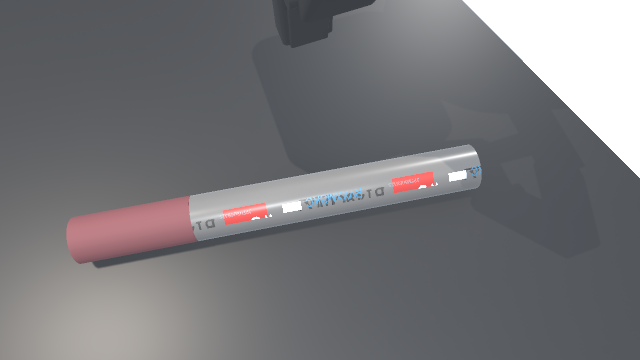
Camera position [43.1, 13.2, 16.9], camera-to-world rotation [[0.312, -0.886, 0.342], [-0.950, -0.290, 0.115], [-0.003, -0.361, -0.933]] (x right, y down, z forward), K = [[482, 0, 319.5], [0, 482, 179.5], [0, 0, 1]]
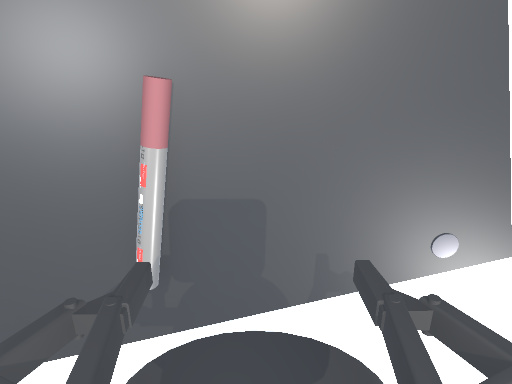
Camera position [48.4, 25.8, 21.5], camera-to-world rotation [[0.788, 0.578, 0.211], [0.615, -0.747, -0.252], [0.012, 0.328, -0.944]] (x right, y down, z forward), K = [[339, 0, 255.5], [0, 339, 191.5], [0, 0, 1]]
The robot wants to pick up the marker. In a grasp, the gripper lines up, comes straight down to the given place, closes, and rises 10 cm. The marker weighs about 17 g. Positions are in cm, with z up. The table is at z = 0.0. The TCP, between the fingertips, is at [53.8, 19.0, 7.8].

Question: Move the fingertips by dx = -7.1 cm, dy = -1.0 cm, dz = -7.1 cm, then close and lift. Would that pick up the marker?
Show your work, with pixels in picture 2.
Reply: Open fingertips: [79, 160] and [229, 159]
Their height above the table: 0.6 cm
Way in: clear.
The fingers overlap it by 1.0 cm from their tips.
Width at the pads: 1.7 cm
Once gripped, the pads press on it head-on.
Weight: about 17 g
Center of mass: [151, 190], 1.9 cm horizontally from the middle of where it's gripped
The pads can hold that.
Answer: Yes

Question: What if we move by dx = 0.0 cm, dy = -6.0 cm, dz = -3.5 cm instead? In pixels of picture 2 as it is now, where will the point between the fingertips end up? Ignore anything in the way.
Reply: [192, 307]

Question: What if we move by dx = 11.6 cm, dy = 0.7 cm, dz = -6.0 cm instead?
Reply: [388, 304]
